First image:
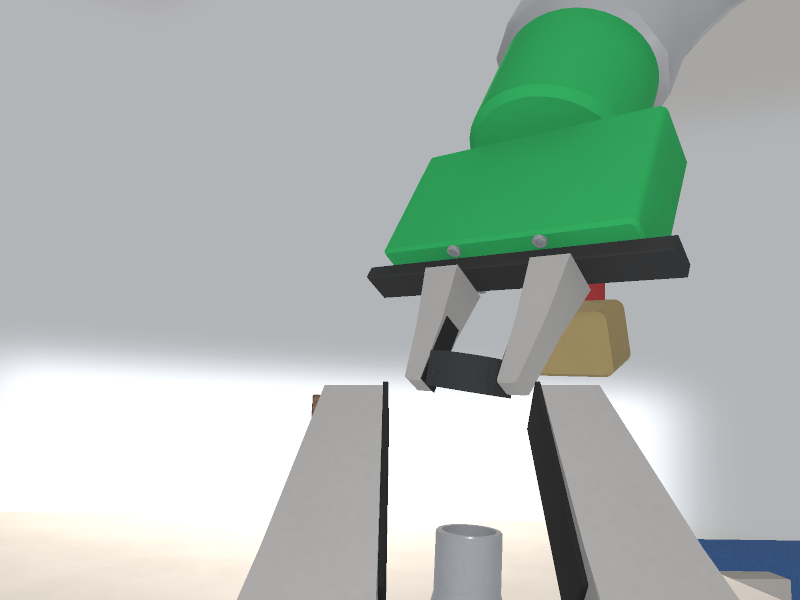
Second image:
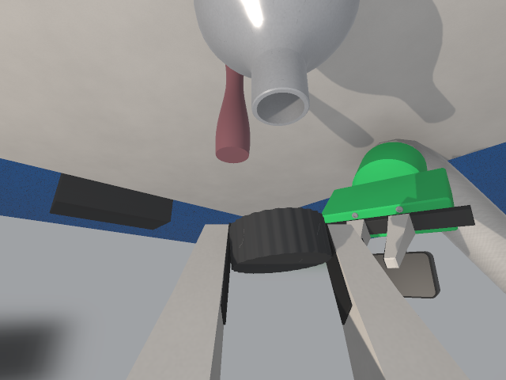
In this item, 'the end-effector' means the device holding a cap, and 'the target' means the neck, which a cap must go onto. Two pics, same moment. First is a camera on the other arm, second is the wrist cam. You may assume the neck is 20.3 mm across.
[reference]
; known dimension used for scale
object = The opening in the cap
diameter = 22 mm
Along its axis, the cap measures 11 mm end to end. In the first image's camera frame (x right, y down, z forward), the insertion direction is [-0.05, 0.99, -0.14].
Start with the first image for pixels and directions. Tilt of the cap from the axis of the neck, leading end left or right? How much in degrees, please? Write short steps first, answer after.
Leading end at (467, 391)
10 mm back along its center line: (472, 360)
If it were straight, that would be at (468, 360)
The difference has a component of 3.5 px right
At about 3.14 px/mm, that's 3.5 / 3.14 = 1.1 mm
Its tail end leans asin(1.1 / 10) = 6° that way, so its leading end points left
Final answer: Left, 6 deg
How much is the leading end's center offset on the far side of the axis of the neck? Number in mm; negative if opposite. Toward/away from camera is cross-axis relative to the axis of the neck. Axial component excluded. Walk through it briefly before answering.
The first image: leading end at (467, 391), neck at (469, 530)
The second image: leading end at (276, 225), neck at (280, 109)
Let g be the gap along the axis, d the offset away from the first image's camera, and s the offset to the right in the first image
s ≈ -2.0 mm
In the first image it looks 41.7 mm out along the axis: 0.98 g + 0.19 d = 41.7
In the second image it looks 32.1 mm out along the axis: 0.78 g - 0.56 d - 0.28 s = 32.1
Solving: g = 42.1 mm, d = 2.3 mm
Final answer: 2.3
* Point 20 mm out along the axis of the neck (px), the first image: (471, 463)
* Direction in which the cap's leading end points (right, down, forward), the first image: [-0.16, 0.98, -0.13]
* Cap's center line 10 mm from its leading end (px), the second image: (280, 260)
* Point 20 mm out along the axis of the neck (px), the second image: (282, 159)
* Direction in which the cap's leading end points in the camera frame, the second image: [-0.09, -0.90, 0.43]
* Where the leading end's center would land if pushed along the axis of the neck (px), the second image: (272, 107)
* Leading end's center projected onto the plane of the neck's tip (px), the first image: (462, 528)
